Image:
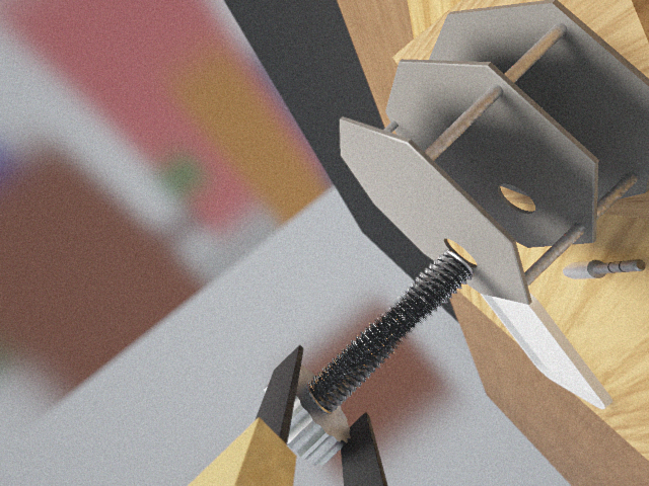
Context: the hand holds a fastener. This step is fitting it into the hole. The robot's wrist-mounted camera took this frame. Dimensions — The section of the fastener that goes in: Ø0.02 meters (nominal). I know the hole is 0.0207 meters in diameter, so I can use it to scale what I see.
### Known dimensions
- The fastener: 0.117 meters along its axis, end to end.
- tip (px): [460, 262]
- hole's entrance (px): [459, 253]
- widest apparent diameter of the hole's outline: 43 px
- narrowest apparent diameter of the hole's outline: 11 px
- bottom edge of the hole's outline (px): [476, 267]
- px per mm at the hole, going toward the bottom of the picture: 2.1
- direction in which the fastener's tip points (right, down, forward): [0.72, -0.70, 0.00]
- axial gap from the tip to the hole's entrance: 2.1 mm
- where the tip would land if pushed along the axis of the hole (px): [463, 259]

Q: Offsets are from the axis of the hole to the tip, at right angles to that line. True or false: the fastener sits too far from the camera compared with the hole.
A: True

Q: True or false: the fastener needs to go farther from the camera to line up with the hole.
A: False
